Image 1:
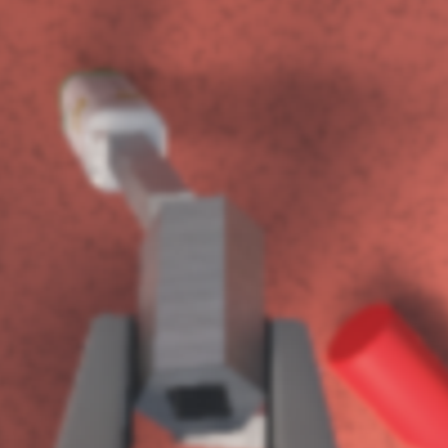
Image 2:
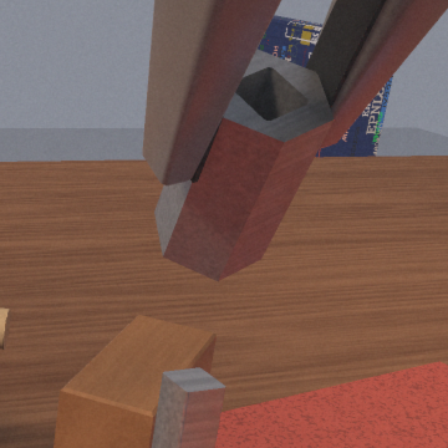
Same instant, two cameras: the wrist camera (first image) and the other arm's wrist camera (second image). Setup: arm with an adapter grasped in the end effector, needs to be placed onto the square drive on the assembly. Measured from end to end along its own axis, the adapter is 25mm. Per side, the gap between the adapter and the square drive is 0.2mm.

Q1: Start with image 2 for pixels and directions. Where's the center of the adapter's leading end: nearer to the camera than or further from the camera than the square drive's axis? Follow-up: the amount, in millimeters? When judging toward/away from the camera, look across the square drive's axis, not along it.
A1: Further, 2.4 mm

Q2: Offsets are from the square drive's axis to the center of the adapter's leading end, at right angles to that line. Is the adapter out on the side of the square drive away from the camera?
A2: Yes

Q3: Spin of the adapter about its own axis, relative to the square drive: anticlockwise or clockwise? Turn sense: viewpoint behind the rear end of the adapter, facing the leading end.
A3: Anticlockwise

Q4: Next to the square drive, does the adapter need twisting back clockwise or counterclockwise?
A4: clockwise

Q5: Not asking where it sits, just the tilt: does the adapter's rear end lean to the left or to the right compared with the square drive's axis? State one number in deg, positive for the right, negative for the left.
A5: 10

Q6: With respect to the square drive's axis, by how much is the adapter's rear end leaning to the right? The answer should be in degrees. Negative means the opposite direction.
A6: 10

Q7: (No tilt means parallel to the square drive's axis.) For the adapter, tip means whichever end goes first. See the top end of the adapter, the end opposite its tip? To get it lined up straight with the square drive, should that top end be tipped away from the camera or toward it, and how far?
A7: Away from the camera, 32 degrees.

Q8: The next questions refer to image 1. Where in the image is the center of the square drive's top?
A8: [172, 217]

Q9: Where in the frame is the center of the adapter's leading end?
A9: [202, 234]

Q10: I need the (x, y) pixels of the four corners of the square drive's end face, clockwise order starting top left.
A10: [148, 195], [195, 193], [195, 238], [149, 241]

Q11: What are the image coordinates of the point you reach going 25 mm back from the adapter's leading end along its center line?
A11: [200, 399]

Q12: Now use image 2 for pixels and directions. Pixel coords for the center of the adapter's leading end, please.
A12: [206, 236]

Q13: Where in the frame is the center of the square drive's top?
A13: [193, 379]

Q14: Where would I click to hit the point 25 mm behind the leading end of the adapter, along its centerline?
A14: [267, 96]

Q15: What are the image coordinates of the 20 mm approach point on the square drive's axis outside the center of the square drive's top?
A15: [216, 239]

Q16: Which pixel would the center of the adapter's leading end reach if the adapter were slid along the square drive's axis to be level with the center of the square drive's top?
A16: [185, 370]

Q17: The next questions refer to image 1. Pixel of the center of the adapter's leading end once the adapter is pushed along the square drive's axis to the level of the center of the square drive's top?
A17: [175, 196]
